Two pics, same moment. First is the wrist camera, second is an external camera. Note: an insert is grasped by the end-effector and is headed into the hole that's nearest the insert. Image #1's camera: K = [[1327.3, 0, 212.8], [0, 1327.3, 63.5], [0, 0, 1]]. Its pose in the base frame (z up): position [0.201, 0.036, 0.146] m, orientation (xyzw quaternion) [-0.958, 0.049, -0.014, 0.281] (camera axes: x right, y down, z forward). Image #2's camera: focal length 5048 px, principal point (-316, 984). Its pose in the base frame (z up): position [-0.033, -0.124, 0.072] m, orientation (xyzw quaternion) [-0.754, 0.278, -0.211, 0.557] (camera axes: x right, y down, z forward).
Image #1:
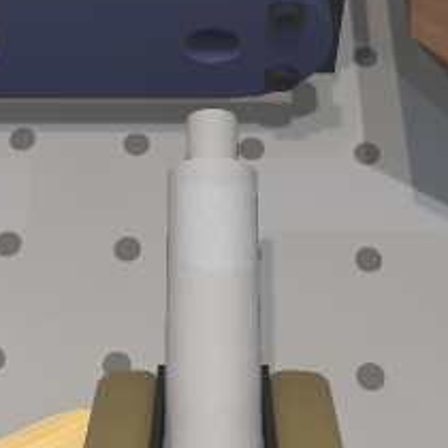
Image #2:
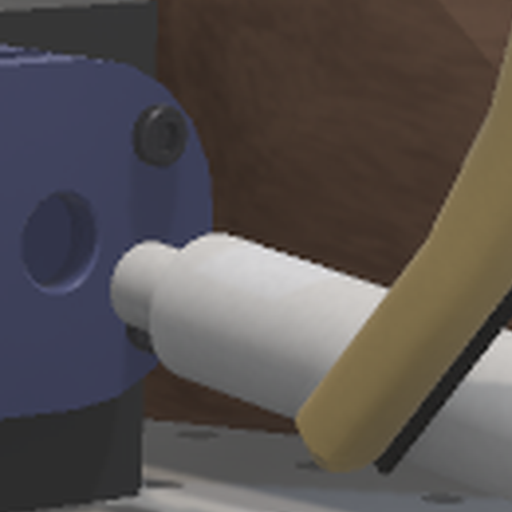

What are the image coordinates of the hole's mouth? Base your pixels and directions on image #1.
(212, 45)
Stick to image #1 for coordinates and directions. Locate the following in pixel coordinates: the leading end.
(212, 119)
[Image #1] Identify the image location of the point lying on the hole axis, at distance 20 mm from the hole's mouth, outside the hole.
(212, 205)
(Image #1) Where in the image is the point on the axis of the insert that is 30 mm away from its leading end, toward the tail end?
(213, 392)
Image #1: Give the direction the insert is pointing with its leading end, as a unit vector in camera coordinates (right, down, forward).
[0.00, -0.89, 0.45]
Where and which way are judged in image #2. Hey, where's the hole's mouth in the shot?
(61, 242)
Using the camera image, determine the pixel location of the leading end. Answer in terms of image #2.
(142, 283)
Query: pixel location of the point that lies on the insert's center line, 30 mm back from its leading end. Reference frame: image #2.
(452, 395)
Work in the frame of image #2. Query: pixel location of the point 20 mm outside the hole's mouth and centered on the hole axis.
(256, 282)
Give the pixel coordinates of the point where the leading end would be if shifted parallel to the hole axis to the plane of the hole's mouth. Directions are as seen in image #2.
(59, 266)
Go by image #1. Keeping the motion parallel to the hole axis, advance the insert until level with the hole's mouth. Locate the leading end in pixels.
(212, 53)
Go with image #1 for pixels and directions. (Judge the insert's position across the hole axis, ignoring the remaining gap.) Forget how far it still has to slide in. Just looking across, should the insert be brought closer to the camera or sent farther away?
closer
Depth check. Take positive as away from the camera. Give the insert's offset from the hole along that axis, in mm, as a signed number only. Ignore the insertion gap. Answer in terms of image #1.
+1.6
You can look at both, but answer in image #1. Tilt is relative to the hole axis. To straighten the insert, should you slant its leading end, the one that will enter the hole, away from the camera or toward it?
away
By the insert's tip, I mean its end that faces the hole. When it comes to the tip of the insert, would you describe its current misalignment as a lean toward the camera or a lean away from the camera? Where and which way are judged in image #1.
Toward
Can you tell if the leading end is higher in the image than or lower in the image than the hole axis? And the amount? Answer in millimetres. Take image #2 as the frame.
Lower, 1.6 mm
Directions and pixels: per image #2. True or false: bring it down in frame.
False
